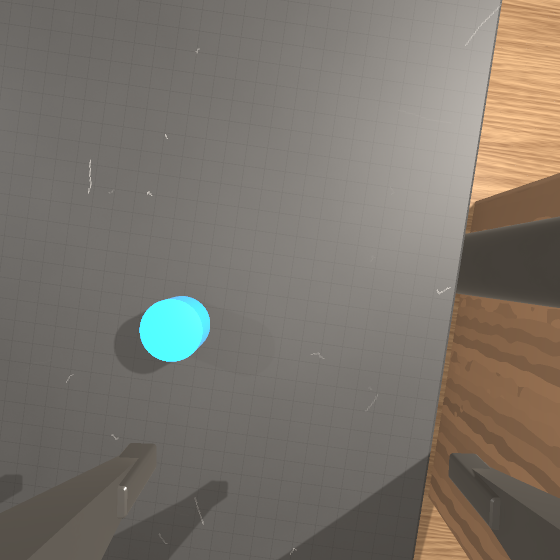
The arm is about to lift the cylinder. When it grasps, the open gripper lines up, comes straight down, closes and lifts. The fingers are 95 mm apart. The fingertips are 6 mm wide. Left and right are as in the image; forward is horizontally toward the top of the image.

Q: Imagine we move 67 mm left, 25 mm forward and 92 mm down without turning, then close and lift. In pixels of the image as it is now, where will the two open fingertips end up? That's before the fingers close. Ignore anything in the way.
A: [89, 333] and [258, 338]

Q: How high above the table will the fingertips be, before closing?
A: 11 mm

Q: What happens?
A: It's held firmly, and lifts cleanly.

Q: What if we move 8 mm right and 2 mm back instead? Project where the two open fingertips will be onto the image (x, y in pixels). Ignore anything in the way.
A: [183, 462] and [473, 471]

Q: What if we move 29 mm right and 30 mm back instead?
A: [247, 545] and [535, 553]

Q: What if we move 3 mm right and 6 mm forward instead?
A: [164, 436] and [456, 446]

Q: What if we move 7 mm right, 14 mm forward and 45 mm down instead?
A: [205, 375] and [420, 382]
